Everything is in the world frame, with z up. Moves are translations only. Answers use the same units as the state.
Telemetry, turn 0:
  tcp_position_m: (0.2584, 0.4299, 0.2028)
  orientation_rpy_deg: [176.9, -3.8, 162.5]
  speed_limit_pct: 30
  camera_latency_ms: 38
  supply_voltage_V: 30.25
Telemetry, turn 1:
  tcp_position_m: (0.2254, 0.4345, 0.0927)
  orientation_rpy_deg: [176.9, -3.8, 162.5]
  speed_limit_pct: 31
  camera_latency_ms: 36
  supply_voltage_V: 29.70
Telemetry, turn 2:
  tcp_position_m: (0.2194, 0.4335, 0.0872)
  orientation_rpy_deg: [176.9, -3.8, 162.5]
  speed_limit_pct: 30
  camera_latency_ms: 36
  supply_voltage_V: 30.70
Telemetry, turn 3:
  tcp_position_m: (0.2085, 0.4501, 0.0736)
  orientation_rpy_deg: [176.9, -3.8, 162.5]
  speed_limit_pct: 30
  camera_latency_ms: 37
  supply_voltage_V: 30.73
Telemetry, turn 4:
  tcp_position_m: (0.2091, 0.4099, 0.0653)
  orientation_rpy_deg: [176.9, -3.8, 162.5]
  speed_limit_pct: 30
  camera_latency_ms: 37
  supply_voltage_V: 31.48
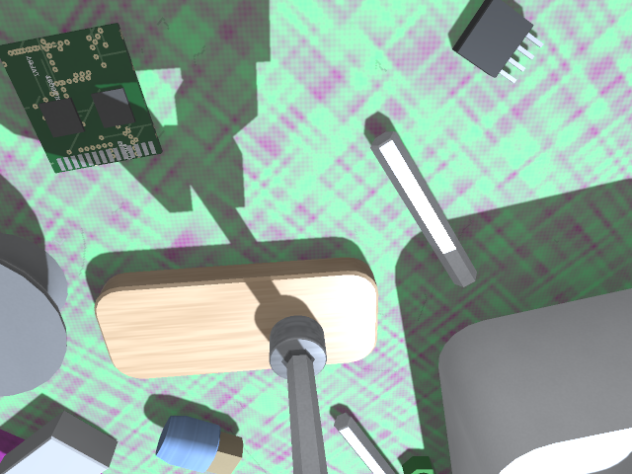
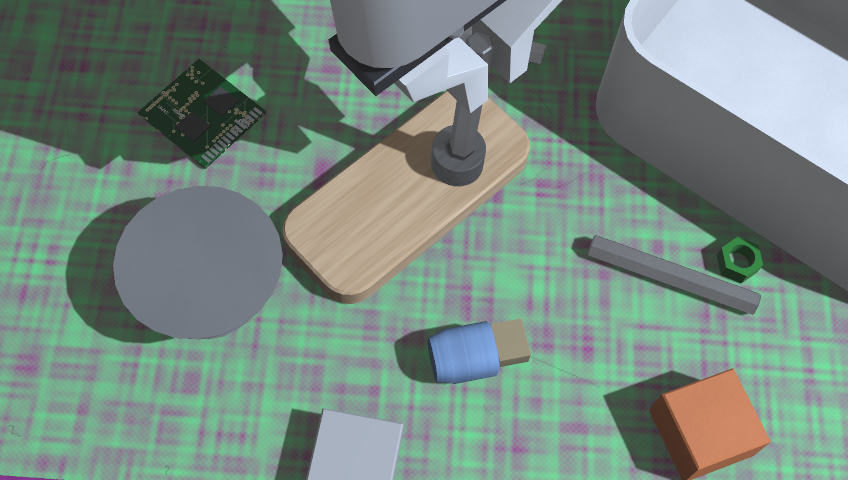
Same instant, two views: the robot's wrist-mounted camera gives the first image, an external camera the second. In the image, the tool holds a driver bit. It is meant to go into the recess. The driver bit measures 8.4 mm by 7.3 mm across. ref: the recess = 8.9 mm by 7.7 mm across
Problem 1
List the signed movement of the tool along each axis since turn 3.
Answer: (0.0006, -0.0402, -0.0083)
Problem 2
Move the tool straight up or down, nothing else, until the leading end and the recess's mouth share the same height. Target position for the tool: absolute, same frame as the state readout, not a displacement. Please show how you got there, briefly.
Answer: Now at (0.2091, 0.4099, 0.0653)
Move by (0.0000, 0.0000, -0.0003)
x: 0.2091 + 0.0000 = 0.2091
y: 0.4099 + 0.0000 = 0.4099
z: 0.0653 - 0.0003 = 0.0650
So: (0.2091, 0.4099, 0.0650)
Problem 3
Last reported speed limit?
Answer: 30%
